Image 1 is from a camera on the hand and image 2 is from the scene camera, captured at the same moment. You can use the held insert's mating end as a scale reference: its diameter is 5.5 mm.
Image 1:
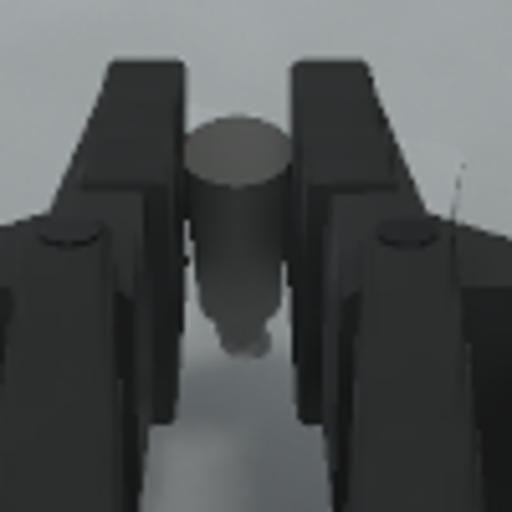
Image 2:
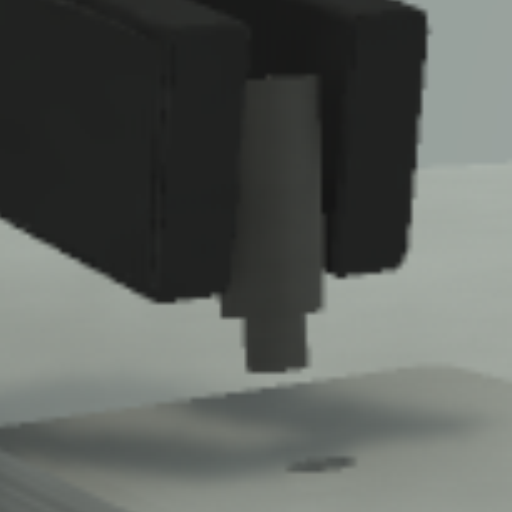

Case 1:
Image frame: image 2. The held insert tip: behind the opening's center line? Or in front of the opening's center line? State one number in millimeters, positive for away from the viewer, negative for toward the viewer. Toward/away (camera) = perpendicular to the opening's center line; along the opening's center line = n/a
6.0
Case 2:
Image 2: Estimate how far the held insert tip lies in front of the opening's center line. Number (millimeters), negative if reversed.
-6.0
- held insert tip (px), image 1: [240, 330]
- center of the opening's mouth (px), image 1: [246, 341]
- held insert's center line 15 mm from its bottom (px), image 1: [238, 233]
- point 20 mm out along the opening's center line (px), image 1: [250, 213]
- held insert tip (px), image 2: [277, 369]
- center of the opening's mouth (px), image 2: [321, 465]
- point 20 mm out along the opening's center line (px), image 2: [301, 244]
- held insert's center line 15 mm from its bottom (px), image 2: [264, 205]
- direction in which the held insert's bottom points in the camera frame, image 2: [0.07, 1.00, 0.06]
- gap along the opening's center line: 8.1 mm
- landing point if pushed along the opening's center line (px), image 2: [285, 457]
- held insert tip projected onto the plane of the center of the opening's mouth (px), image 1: [239, 380]
